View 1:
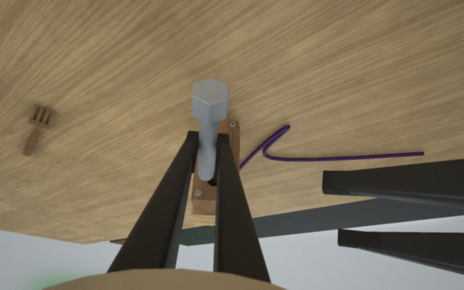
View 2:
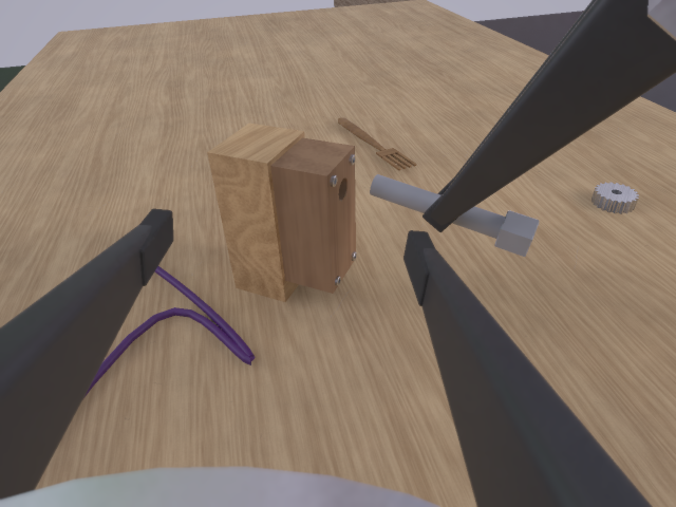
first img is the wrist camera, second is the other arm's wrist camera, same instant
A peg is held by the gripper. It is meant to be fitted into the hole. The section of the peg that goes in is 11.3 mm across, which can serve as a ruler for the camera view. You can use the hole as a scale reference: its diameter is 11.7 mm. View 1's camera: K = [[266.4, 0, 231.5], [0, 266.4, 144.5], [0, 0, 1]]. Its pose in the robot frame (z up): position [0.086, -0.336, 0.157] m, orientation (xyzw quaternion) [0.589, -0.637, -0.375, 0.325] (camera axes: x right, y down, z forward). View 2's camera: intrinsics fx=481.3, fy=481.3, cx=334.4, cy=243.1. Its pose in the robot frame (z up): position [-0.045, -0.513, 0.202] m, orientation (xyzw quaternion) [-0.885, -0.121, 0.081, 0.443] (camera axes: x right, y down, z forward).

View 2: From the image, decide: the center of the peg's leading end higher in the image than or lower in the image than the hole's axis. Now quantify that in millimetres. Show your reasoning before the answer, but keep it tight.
Tip at [374, 184], hole at [343, 189]
Gap along the axis ≈ 15.3 mm
Pushed straight in, it lands at [347, 179]
Its miss has a component of 10.2 px up in the image
Scale that way ≈ 1.9 px/mm
Offset = 10.2 / 1.9 = 5.4 mm
So: 5.4 mm higher
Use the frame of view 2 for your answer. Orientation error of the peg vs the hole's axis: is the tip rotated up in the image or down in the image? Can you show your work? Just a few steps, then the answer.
Tip at [374, 184]
50 mm back along its center line: [467, 216]
If it were straight, that would be at [471, 202]
The difference has a component of 14.5 px down in the image
At about 2.07 px/mm, that's 14.5 / 2.07 = 7.0 mm
Its back end leans asin(7.0 / 50) = 8° that way, so its tip points up in the image
So: up
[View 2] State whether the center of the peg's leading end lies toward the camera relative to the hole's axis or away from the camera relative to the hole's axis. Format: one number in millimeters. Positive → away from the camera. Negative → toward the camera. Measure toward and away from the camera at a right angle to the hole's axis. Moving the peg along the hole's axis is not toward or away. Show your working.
View 2: tip at [374, 184], hole at [343, 189]
View 1: tip at [205, 174], hole at [214, 179]
Let g be the gap along the axis, d the offset away from view 2's camera, and s the offset downward in view 2
s ≈ -5.4 mm
In view 2 it looks 15.5 mm out along the axis: 0.94 g + 0.35 d = 15.5
In view 1 it looks -5.9 mm across the axis (right is positive): -0.78 d + 0.63 s = -5.9
Solving: g = 15.3 mm, d = 3.2 mm
So: 3.2
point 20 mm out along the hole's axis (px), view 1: [213, 168]
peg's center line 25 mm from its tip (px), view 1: [207, 154]
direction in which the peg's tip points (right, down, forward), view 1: [-0.11, 0.60, 0.79]
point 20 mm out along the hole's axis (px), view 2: [379, 196]
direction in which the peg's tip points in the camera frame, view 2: [-0.88, -0.35, 0.32]
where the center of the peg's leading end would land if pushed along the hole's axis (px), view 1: [206, 182]
